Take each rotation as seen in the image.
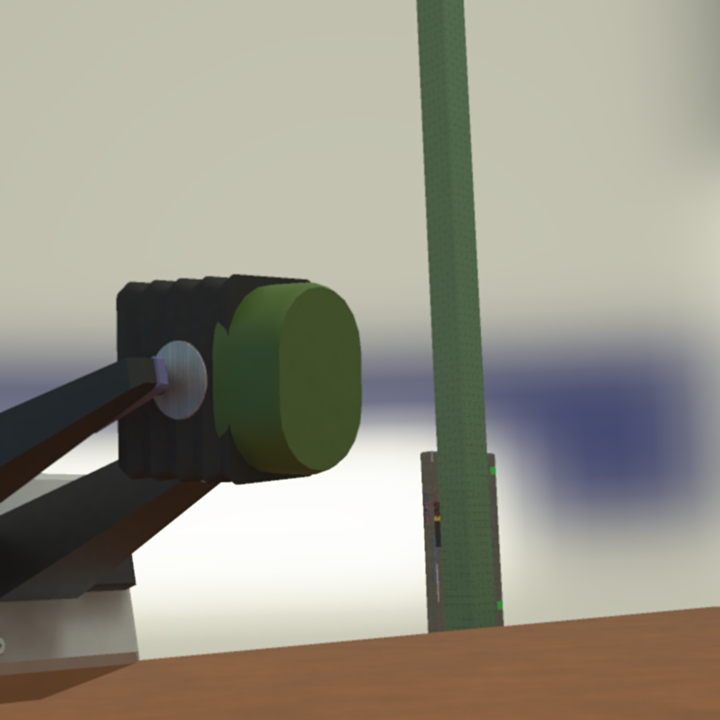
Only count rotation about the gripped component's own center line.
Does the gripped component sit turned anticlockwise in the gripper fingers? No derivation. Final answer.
yes
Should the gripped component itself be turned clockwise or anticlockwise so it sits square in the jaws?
clockwise
